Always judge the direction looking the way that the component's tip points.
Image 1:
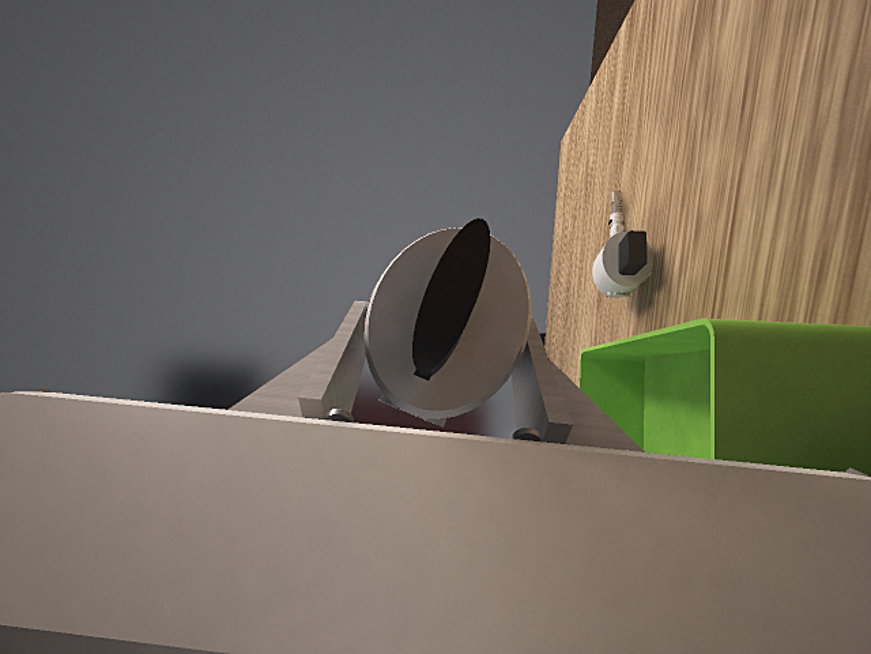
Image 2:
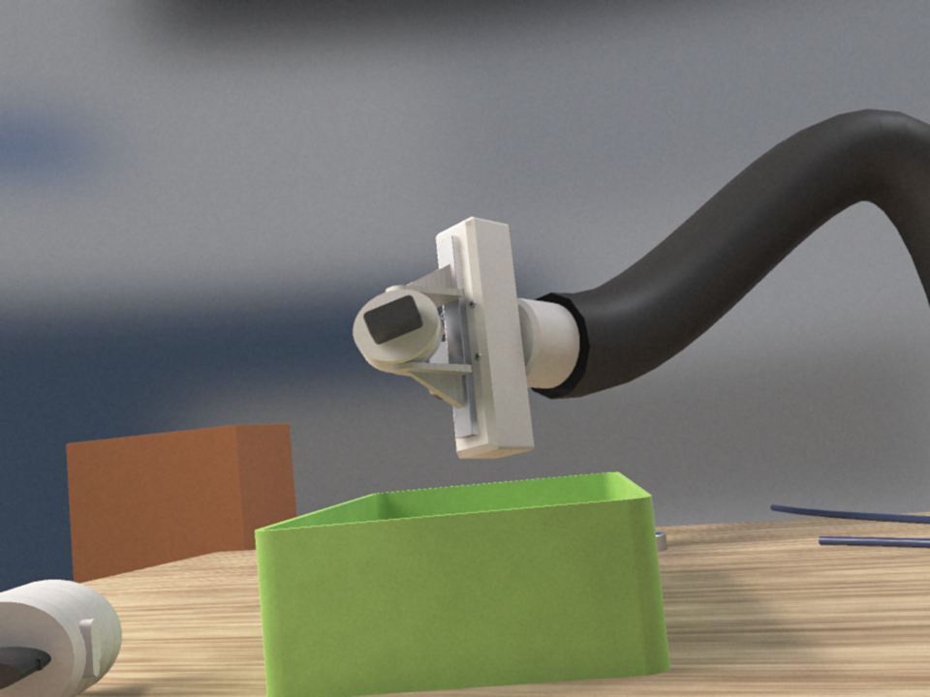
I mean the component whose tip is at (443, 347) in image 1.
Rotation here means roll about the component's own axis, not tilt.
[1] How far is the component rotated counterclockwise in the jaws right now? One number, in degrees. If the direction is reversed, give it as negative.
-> -17
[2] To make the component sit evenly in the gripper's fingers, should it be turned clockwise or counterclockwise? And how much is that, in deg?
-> counterclockwise, 17°
